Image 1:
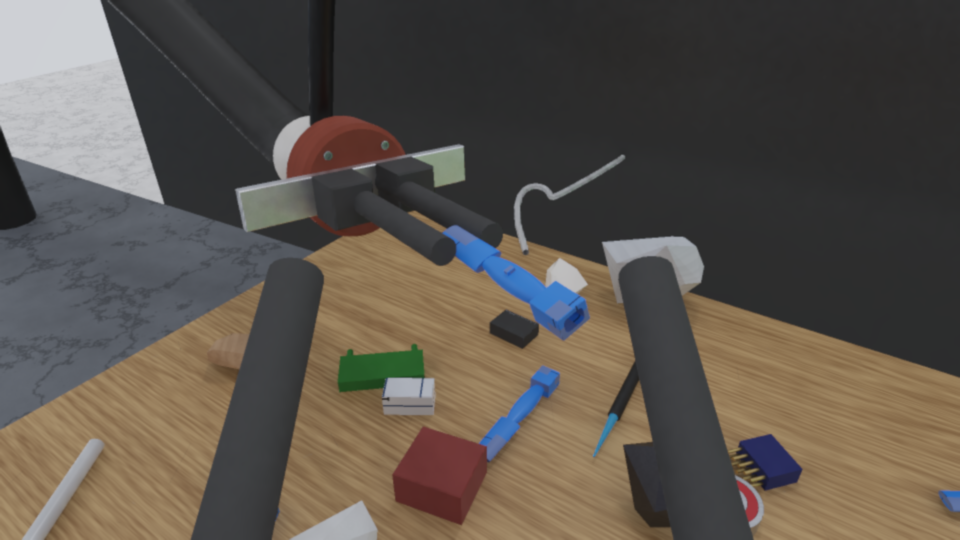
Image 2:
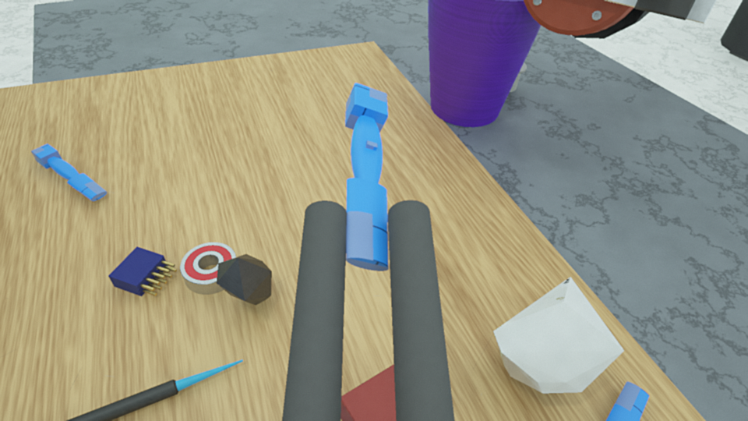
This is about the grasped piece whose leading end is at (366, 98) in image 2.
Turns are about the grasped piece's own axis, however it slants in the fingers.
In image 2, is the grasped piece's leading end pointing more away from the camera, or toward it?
away
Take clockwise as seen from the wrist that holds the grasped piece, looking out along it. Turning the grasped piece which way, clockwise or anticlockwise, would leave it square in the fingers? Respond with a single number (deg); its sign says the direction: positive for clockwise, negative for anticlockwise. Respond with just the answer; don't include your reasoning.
-22
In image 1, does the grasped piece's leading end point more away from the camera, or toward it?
toward
